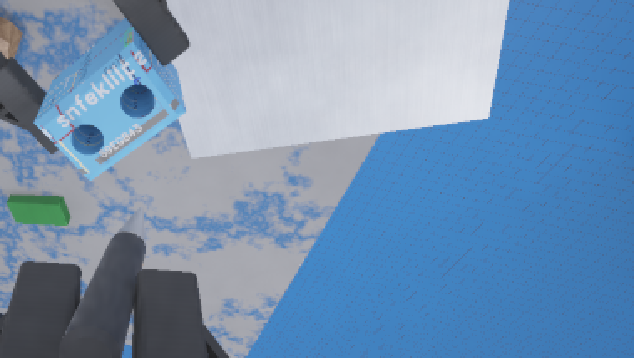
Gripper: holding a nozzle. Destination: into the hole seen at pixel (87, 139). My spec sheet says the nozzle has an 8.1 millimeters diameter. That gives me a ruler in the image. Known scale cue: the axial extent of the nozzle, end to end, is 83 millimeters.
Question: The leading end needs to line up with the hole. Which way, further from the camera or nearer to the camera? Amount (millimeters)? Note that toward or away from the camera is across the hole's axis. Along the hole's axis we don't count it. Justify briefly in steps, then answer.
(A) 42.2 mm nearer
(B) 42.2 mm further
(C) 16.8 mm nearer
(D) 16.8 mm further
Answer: Leading end at [140, 210], hole at [87, 139]
Gap along the axis ≈ 8.5 mm
Pushed straight in, it lands at [140, 195]
Its miss has a component of 50.6 px further from the camera
Scale that way ≈ 3.02 px/mm
Offset = 50.6 / 3.02 = 16.8 mm
Answer: C

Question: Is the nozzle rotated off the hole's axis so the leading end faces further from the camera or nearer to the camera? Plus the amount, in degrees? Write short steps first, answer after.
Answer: If it were straight, the nozzle would be seen about 33° from end-on
It's seen about 14° from end-on
Its rear end leans 33 - 14 = 19° nearer to the camera, so its leading end points further from the camera
Answer: Further, 19°

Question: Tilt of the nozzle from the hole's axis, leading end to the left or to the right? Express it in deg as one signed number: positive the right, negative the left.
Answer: 7
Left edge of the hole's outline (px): [70, 138]
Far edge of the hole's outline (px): [86, 154]
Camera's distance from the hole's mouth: 14.1 cm
